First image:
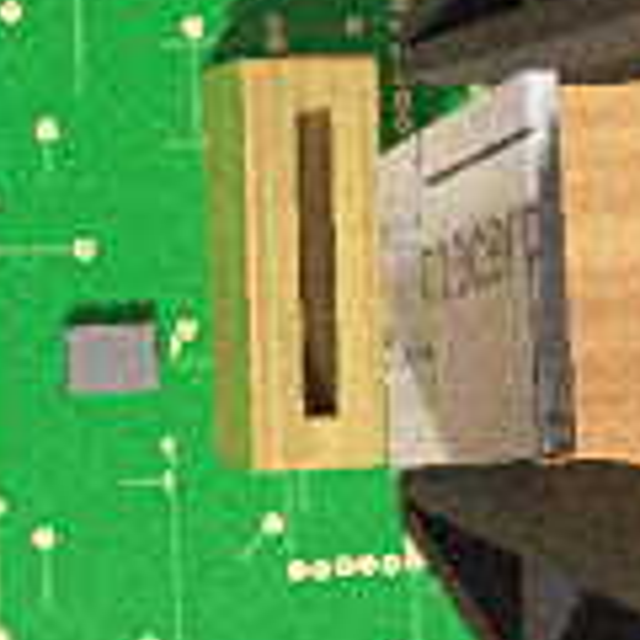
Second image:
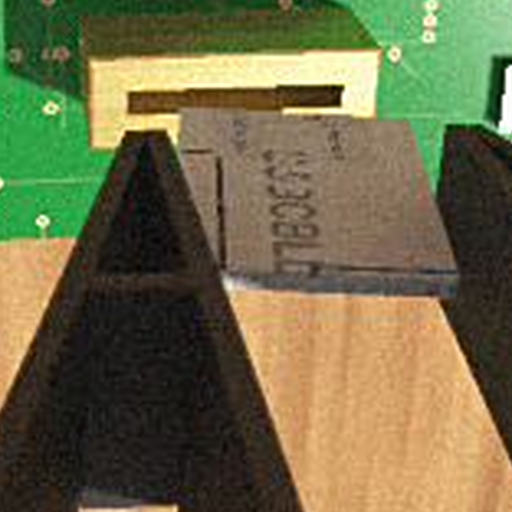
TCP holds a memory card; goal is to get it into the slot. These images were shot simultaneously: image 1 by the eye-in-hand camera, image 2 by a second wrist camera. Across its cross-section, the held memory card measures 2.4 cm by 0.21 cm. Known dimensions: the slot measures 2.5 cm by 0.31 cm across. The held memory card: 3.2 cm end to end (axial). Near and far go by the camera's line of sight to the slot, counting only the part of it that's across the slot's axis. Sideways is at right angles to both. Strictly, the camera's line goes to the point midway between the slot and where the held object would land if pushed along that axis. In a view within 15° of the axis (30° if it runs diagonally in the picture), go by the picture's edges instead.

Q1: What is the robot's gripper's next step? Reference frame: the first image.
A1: Swing the memory card's tail end 8.1° toward the bottom of the picture, pivoting on its leading end. Shift the memory card 4 mm toward the top of the picture and 3 mm to the near side. Then guide it straight in.
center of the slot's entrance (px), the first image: x=317, y=263
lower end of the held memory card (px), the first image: x=396, y=315
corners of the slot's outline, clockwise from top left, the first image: x=294, y=107, x=331, y=107, x=339, y=417, x=303, y=419
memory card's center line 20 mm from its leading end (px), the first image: x=486, y=283
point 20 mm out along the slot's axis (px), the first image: x=396, y=266
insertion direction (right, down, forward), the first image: [-0.30, -0.06, 0.95]
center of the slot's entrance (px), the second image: x=236, y=99
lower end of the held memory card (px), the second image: x=293, y=120
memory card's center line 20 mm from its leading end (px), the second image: x=308, y=213
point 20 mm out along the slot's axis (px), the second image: x=271, y=180
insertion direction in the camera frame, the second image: [-0.01, -0.45, 0.90]
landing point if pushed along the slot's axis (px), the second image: x=270, y=76
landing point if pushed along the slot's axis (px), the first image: x=350, y=310

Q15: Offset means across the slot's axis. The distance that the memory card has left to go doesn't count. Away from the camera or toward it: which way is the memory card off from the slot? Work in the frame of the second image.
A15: toward

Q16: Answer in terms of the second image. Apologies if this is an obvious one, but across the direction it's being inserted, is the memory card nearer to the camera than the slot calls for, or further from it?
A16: nearer

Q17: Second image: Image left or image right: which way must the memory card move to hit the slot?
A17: Image left

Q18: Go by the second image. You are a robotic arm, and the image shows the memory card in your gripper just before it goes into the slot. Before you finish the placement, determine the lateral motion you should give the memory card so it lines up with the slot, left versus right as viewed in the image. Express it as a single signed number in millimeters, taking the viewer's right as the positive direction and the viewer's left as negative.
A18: -5 mm
